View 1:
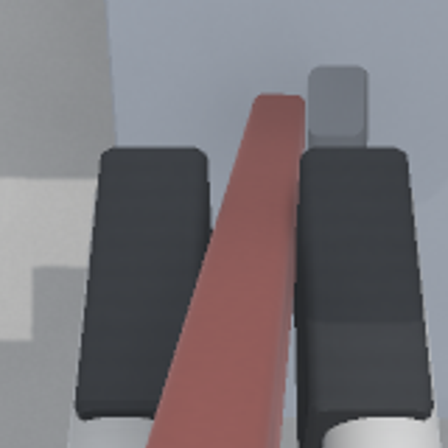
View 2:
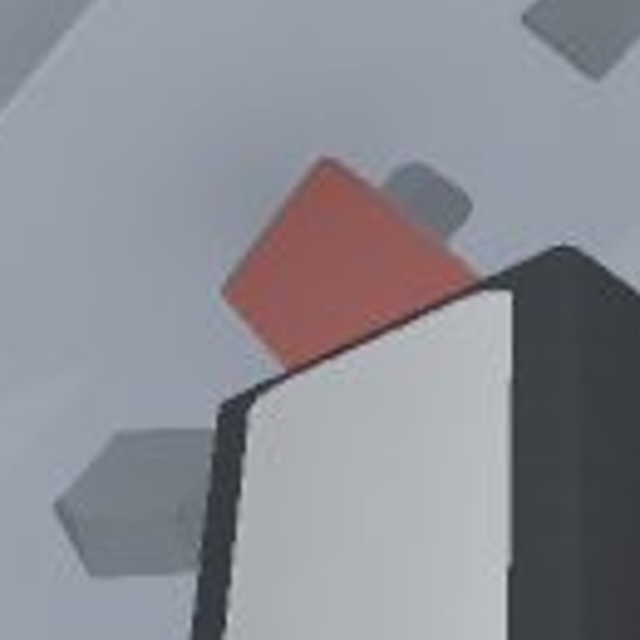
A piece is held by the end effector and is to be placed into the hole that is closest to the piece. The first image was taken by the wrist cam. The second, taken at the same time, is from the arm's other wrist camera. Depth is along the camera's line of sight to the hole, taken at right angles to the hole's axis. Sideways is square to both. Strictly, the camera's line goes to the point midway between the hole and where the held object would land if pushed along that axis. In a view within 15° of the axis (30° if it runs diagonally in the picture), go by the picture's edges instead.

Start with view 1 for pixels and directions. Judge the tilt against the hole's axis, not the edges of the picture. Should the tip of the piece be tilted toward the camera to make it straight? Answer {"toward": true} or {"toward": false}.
{"toward": true}
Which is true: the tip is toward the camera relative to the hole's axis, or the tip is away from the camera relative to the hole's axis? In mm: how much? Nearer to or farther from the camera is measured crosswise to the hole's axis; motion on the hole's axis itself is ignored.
away, 1.7 mm
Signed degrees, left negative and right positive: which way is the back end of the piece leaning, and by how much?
-2°
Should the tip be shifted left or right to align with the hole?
right
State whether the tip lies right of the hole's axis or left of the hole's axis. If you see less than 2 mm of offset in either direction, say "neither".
left
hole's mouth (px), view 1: (338, 113)
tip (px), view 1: (278, 141)
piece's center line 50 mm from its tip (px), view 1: (239, 355)
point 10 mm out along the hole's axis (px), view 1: (342, 154)
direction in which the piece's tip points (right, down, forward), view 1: [0.07, -0.19, 0.98]
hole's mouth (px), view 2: (386, 246)
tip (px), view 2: (304, 245)
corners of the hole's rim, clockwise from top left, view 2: (409, 153), (481, 203), (363, 335), (288, 290)
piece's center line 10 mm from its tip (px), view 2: (369, 309)
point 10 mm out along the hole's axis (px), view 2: (438, 333)
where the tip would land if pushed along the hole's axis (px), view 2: (290, 219)
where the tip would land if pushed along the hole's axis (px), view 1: (279, 129)
